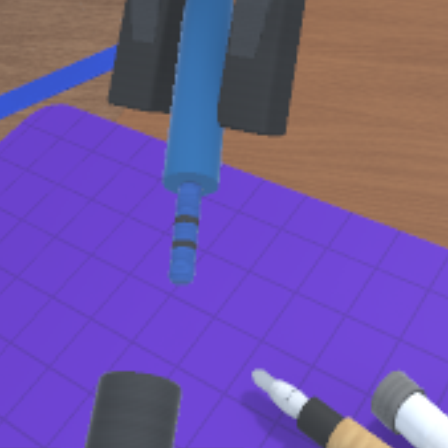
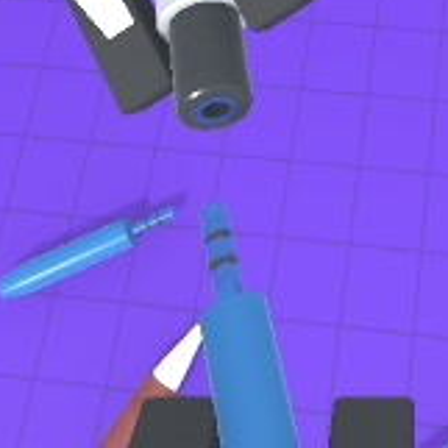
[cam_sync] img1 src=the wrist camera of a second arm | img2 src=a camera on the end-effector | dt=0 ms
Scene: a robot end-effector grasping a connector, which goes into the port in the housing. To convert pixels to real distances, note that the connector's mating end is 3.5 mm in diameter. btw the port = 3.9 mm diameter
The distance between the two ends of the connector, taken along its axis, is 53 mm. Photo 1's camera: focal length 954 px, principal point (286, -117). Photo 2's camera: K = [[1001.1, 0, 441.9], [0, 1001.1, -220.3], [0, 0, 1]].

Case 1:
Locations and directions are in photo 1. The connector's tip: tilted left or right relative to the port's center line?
right
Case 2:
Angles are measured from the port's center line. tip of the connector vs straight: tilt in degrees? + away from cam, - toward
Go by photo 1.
-2°
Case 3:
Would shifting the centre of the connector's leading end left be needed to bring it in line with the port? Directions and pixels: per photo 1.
yes
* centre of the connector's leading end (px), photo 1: (180, 282)
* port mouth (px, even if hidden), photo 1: (141, 381)
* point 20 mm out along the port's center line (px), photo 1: (169, 226)
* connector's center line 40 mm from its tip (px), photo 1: (206, 33)
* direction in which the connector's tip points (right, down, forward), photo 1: [-0.03, 0.75, -0.66]
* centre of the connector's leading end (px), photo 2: (211, 206)
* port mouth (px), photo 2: (215, 110)
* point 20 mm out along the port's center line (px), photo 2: (233, 248)
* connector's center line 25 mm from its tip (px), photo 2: (252, 406)
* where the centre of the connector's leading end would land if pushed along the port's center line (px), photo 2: (202, 120)
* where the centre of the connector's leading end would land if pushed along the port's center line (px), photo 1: (162, 385)
